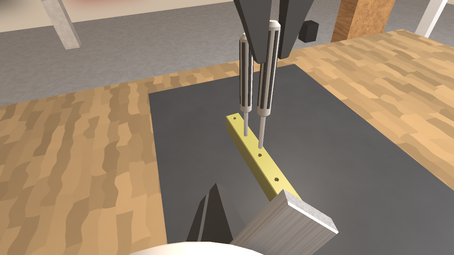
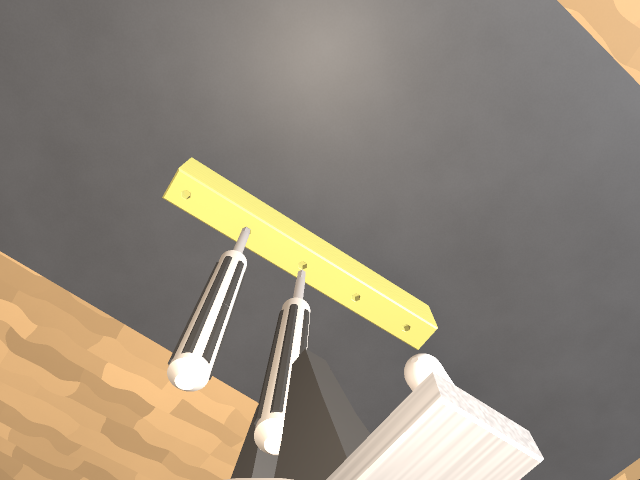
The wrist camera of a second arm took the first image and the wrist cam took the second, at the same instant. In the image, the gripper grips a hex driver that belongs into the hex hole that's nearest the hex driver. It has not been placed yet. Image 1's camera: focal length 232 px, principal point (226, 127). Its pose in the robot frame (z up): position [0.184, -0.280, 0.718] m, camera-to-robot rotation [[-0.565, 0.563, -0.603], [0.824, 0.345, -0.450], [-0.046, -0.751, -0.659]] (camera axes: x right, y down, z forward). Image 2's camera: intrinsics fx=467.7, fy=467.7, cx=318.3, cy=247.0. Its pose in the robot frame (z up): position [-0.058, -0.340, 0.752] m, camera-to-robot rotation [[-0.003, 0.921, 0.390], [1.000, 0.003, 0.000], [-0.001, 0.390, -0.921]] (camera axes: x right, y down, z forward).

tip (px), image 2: (301, 273)
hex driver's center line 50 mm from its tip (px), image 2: (294, 321)

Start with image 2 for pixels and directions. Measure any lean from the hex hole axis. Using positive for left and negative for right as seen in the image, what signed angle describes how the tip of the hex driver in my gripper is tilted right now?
-2°

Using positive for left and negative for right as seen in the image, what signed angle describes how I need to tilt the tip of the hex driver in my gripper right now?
2°
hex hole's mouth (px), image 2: (302, 265)
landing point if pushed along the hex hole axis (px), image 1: (259, 154)

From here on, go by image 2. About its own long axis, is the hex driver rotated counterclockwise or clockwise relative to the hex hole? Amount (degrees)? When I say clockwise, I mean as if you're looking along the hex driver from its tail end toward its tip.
Hard to tell from this view: probably between 23° clockwise and 8° counterclockwise. I'd look again from closer, or from another side.
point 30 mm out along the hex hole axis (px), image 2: (300, 294)
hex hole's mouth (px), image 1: (259, 155)
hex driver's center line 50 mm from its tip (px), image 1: (264, 103)
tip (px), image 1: (260, 147)
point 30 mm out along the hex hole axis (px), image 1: (261, 133)
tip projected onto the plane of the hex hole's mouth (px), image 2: (302, 264)

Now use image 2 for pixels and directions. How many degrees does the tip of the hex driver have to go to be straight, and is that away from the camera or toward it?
5°, toward the camera

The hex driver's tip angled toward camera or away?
away
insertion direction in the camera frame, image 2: [0.00, -0.39, 0.92]
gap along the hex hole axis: 10 mm
